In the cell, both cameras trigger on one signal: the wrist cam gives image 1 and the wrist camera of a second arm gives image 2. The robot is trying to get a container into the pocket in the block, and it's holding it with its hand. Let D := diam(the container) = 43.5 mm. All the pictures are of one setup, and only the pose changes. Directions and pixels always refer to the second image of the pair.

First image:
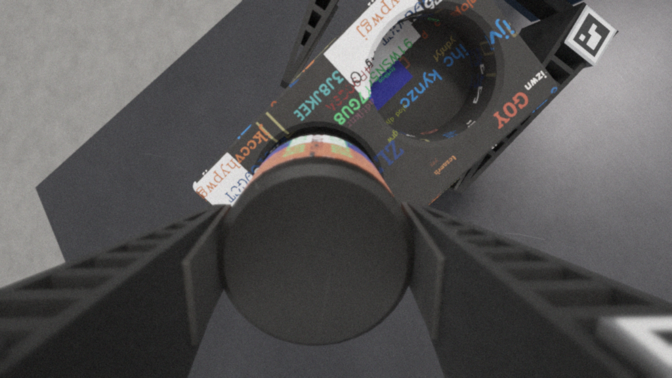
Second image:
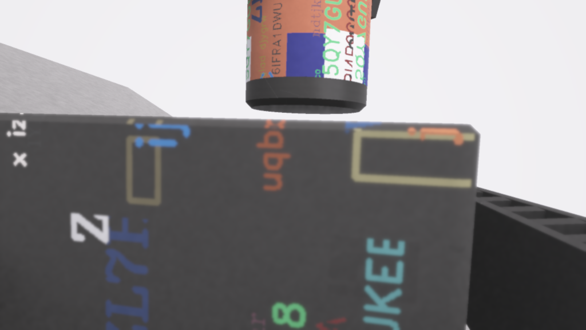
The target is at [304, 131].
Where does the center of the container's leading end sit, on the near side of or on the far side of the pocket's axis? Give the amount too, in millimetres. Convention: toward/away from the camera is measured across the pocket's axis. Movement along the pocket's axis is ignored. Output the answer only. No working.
0.0 mm

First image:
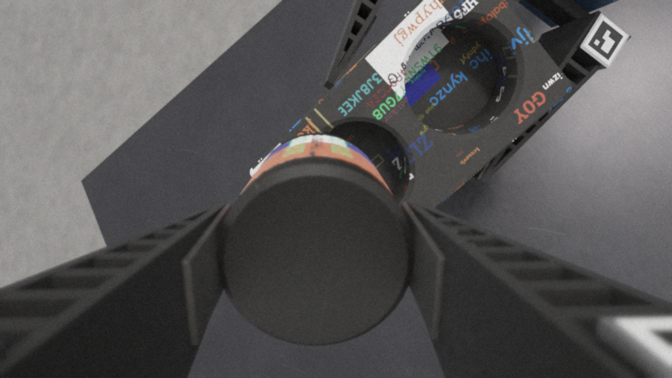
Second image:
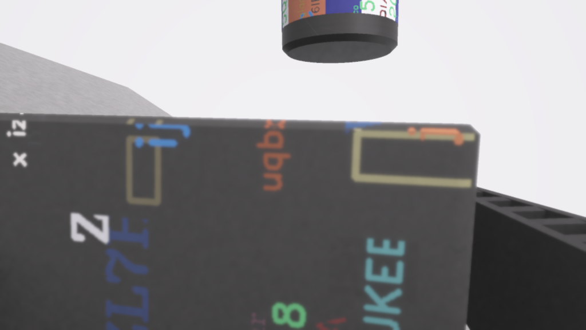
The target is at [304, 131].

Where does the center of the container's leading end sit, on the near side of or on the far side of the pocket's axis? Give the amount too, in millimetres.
Far side, 9.4 mm

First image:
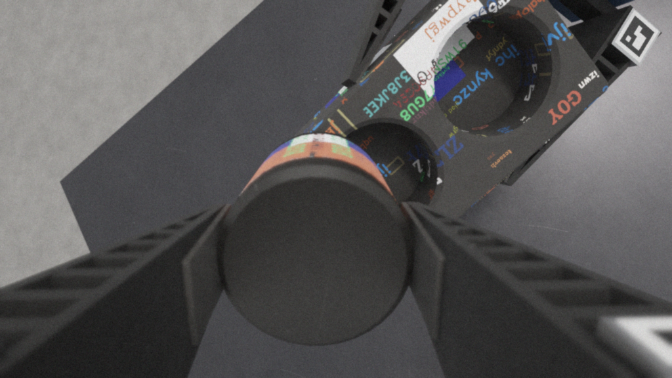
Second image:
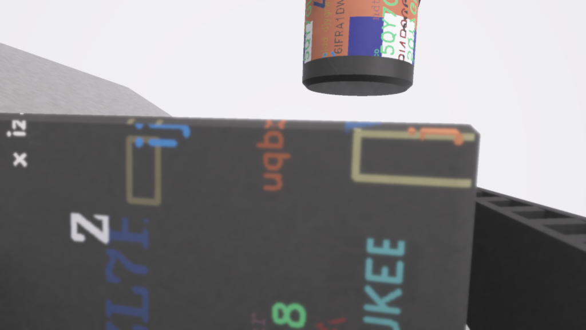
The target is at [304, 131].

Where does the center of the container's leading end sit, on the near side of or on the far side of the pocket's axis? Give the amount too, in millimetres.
Far side, 16.1 mm

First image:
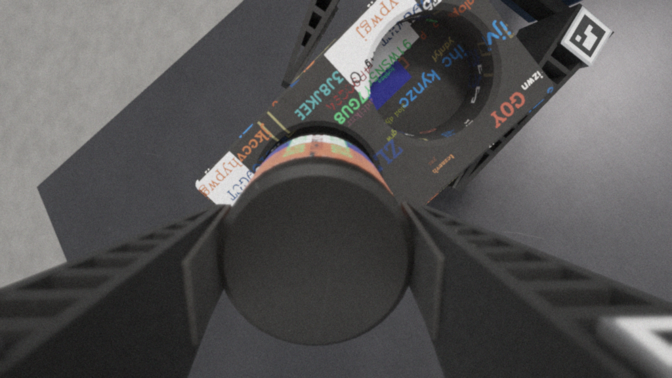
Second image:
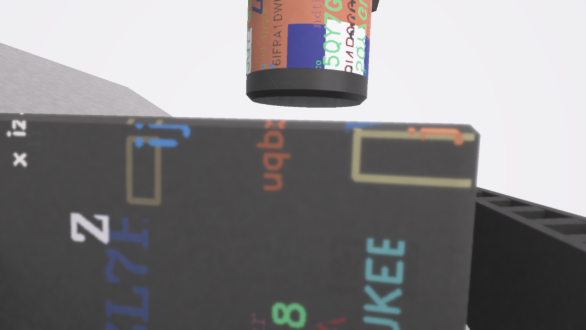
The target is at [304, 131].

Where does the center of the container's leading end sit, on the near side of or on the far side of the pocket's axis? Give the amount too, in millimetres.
Far side, 0.1 mm

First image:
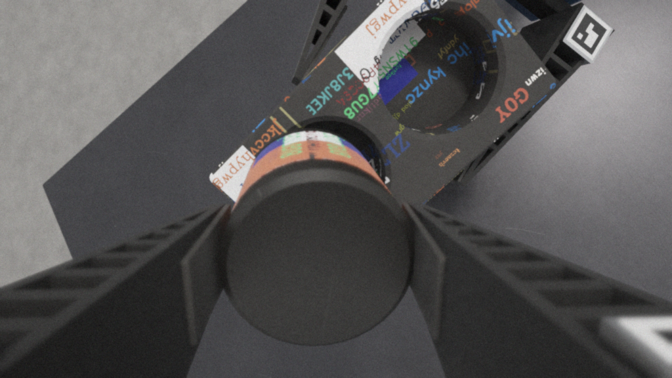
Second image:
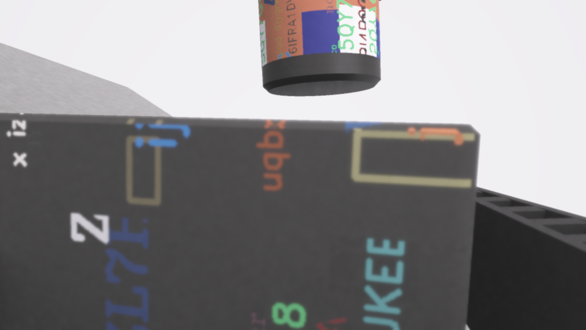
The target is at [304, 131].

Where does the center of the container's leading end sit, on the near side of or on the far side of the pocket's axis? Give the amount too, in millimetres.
Far side, 3.9 mm

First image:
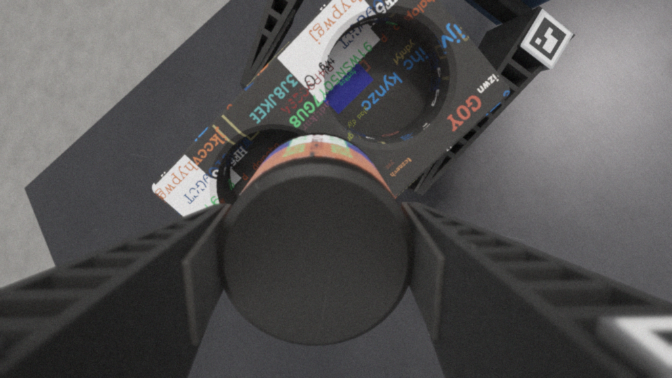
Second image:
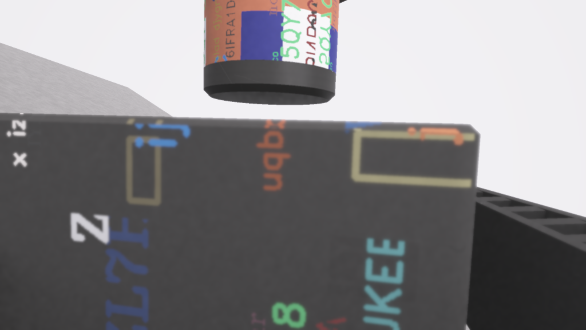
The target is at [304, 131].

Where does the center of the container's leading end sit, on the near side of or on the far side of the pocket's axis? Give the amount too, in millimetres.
Near side, 9.9 mm
